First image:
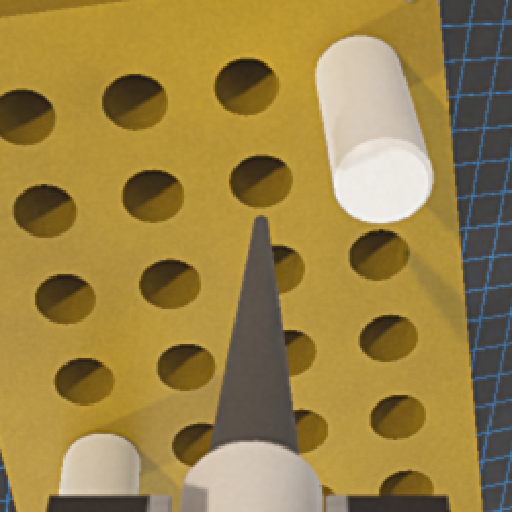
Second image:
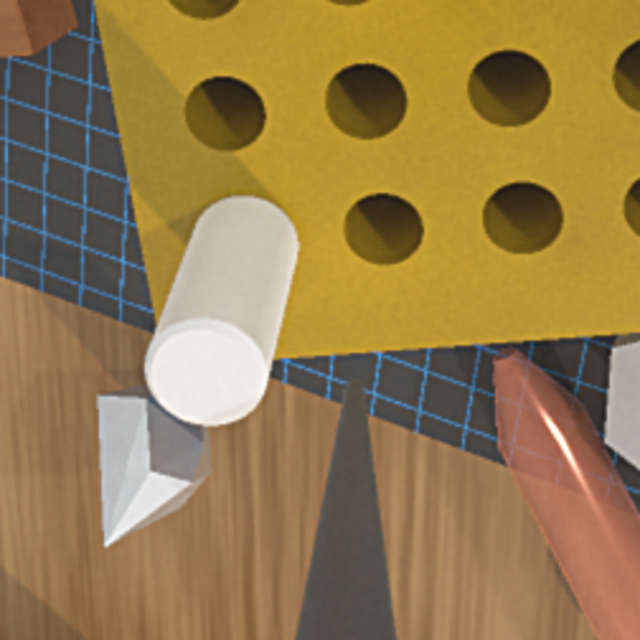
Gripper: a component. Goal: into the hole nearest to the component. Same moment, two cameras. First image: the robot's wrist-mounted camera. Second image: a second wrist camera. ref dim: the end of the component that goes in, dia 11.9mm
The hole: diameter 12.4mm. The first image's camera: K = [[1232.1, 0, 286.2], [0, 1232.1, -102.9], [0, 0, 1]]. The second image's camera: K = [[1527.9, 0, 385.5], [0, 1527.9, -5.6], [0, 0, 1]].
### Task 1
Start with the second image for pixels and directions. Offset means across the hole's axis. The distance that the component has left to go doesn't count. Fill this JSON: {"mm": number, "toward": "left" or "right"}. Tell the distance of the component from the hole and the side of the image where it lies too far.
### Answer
{"mm": 1.0, "toward": "left"}

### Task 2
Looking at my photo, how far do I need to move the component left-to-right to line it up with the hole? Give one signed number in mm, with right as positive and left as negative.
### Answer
+1.0 mm

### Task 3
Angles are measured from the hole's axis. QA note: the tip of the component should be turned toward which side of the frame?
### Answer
Right

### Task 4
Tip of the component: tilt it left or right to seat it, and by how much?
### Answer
Right by 4°
